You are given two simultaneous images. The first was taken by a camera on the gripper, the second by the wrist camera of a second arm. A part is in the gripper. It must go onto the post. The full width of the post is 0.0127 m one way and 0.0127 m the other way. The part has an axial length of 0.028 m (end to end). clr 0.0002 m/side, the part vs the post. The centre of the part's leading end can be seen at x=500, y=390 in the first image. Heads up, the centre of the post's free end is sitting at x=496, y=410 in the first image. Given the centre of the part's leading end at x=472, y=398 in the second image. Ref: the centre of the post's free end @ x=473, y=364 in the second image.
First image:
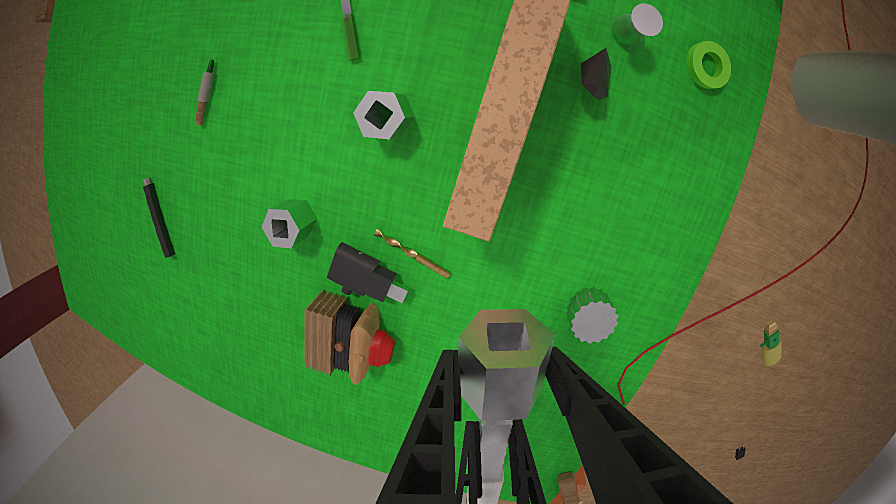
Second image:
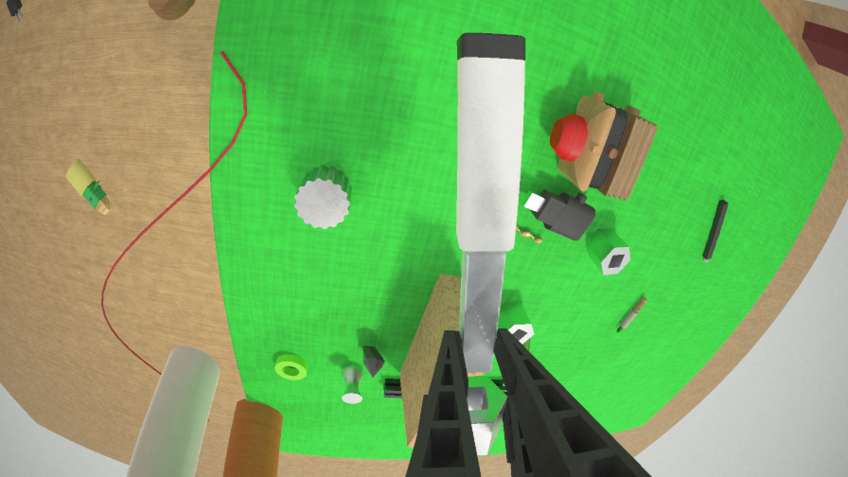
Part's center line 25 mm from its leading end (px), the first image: x=507, y=342
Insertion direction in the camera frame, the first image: [0.01, 0.86, 0.50]
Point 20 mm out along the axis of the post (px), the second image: x=470, y=395
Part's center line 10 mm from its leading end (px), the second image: x=470, y=411
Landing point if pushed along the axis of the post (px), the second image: x=475, y=371
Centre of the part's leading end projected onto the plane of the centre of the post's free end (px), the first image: x=496, y=417

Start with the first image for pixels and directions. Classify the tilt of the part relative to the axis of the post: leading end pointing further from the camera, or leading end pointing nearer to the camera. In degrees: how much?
0°

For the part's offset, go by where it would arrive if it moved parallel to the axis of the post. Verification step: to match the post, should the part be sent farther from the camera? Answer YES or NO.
YES

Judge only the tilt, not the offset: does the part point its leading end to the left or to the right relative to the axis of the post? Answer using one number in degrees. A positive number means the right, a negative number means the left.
0

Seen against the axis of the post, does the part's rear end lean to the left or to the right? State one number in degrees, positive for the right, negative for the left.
0

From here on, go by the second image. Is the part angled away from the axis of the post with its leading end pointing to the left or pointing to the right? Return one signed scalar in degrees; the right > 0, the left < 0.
0
